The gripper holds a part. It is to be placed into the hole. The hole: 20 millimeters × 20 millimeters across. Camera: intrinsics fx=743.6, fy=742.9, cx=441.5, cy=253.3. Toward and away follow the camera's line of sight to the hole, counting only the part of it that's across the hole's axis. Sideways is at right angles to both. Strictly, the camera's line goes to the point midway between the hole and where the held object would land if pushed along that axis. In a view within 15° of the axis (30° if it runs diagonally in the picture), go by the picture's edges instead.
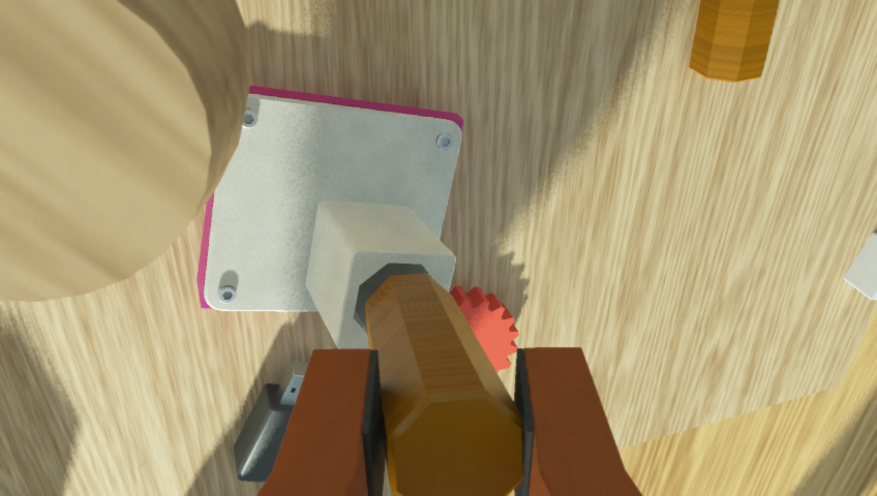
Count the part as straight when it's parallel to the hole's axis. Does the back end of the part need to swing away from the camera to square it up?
Yes
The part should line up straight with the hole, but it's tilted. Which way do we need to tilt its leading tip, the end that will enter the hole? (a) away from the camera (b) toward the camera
b
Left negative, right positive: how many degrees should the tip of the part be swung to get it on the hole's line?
-5°
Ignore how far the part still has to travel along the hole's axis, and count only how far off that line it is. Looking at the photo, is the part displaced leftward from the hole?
No
